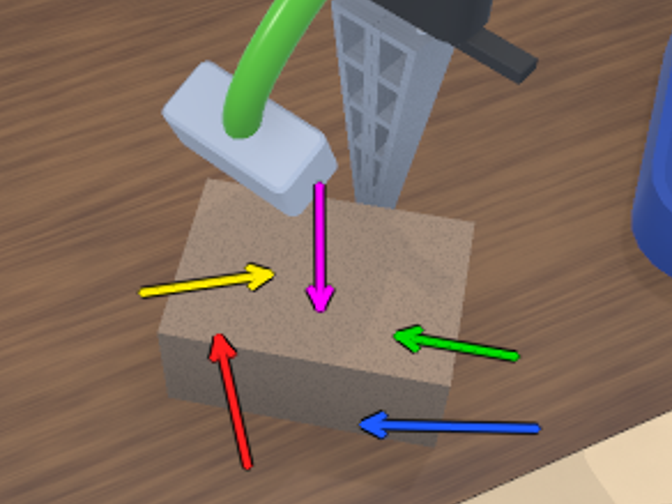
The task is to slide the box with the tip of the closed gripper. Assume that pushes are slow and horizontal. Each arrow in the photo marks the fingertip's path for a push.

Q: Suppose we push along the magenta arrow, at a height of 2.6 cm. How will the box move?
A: It slides along with almost no turn.
